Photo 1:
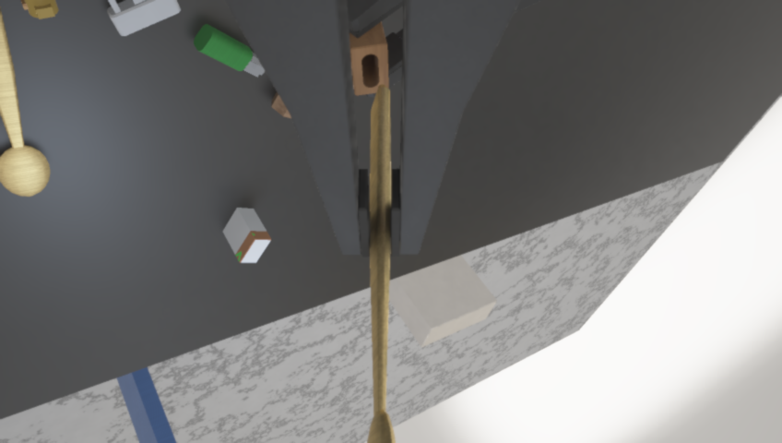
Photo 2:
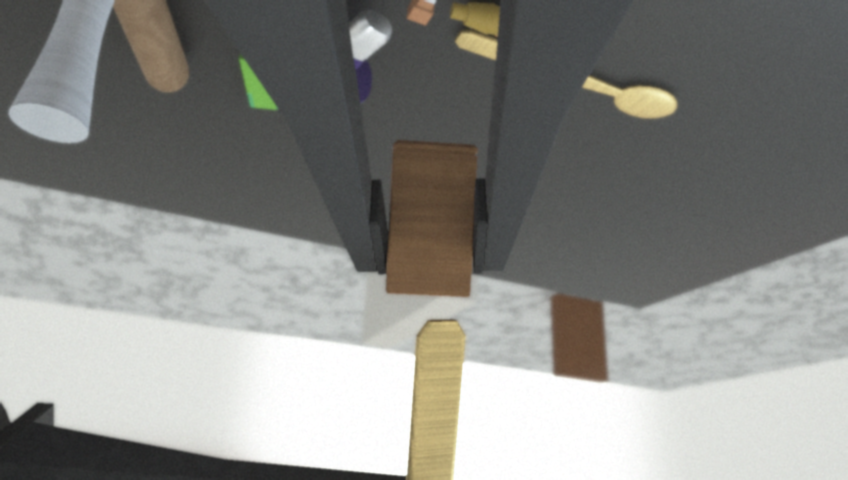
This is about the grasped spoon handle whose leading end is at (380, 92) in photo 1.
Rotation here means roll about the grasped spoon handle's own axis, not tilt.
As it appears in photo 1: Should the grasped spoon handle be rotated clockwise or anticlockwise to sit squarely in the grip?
Anticlockwise
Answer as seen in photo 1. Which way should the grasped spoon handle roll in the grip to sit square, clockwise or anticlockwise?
Anticlockwise
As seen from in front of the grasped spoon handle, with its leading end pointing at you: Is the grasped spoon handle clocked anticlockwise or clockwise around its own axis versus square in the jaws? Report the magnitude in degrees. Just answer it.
Anticlockwise, 14.2°
